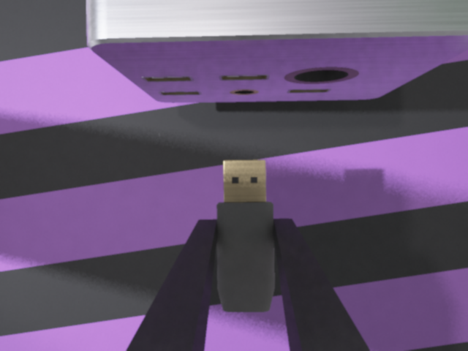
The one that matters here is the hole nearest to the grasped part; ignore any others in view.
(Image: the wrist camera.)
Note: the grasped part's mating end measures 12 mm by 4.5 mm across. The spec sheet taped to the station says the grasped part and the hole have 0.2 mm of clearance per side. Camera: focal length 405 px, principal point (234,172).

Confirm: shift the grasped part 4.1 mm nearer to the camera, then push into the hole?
No. Swing the grasped part's rear end 2° further from the camera, pivoting on its tip. Then make that move, and slide it straight in.

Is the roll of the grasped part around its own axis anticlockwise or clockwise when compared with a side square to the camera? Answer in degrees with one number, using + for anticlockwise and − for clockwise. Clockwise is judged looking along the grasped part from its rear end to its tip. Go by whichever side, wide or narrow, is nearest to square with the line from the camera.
0
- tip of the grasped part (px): (244,160)
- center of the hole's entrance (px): (244,77)
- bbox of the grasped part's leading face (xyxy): [223, 159, 265, 161]
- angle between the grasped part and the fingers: 71°
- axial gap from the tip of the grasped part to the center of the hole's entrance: 22.9 mm
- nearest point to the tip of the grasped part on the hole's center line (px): (245,160)
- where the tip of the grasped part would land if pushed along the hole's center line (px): (243,80)
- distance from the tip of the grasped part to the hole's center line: 4.1 mm
